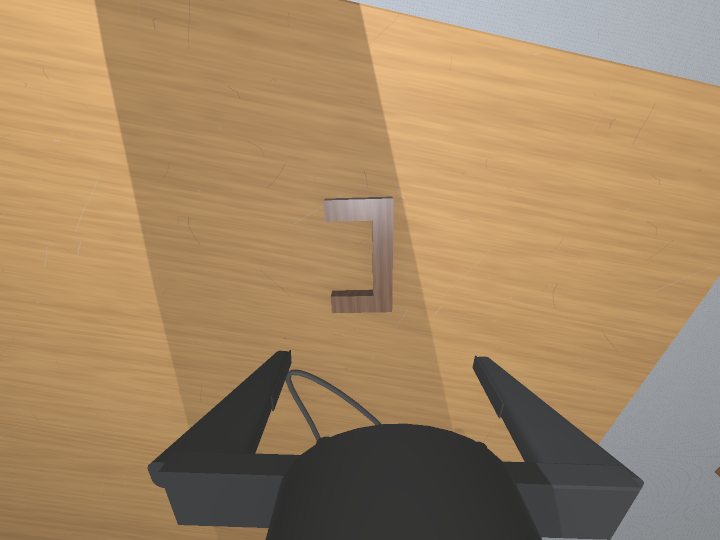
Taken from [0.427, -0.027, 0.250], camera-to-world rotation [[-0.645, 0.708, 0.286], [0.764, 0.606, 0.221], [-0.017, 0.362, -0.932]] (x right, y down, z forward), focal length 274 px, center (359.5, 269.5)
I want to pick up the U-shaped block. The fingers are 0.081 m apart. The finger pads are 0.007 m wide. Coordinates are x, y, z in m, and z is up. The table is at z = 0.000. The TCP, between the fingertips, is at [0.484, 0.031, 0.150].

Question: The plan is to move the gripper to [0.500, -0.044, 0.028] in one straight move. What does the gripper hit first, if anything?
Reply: Nothing
